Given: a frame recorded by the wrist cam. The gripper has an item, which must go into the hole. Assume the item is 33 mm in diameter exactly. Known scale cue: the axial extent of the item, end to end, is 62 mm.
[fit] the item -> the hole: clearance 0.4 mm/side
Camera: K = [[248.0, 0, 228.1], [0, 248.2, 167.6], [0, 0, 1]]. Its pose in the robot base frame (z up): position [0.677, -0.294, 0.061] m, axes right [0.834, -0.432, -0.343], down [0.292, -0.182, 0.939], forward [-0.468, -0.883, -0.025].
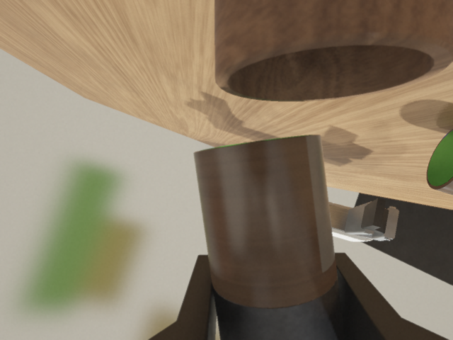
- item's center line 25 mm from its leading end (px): [267, 235]
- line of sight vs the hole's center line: 76.2 deg
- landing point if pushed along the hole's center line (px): [255, 101]
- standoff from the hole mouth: 10.9 mm
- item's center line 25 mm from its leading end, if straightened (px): [254, 235]

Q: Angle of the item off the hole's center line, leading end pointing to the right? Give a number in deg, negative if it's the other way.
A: -7.8

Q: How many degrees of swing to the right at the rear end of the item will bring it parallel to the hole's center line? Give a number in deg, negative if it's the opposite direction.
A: -7.8

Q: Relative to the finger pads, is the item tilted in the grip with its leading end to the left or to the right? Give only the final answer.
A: left

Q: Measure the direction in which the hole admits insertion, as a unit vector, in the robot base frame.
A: [-0.26, 0.25, -0.93]
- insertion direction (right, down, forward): [0.00, -1.00, -0.08]
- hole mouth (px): [317, 82]
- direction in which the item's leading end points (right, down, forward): [-0.14, -0.99, -0.05]

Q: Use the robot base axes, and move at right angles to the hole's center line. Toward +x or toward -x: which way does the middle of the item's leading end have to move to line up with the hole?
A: +x

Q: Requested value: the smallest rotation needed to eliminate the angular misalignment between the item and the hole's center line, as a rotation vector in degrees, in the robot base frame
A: [-3, -7, -1]
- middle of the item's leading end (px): [255, 143]
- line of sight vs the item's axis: 88.2 deg

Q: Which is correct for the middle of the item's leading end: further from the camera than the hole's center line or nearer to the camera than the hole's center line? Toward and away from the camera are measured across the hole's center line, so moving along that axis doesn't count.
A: further
